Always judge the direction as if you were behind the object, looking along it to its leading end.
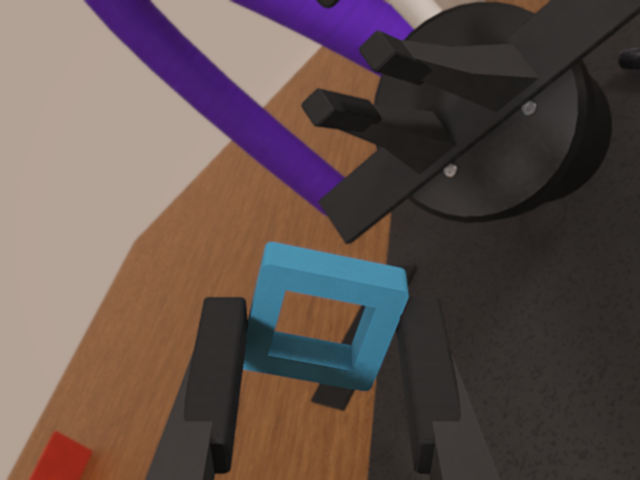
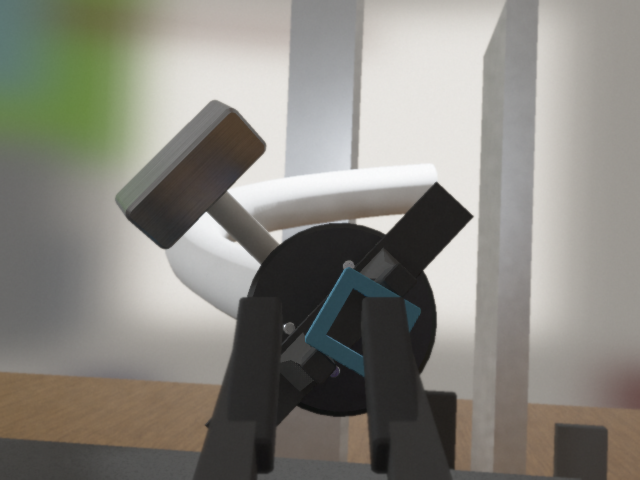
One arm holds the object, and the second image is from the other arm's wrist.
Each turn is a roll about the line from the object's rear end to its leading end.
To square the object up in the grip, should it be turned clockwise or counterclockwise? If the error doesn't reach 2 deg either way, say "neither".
Counterclockwise
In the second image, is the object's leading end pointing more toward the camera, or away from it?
Toward
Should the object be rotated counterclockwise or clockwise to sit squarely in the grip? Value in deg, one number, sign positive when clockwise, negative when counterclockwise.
-13
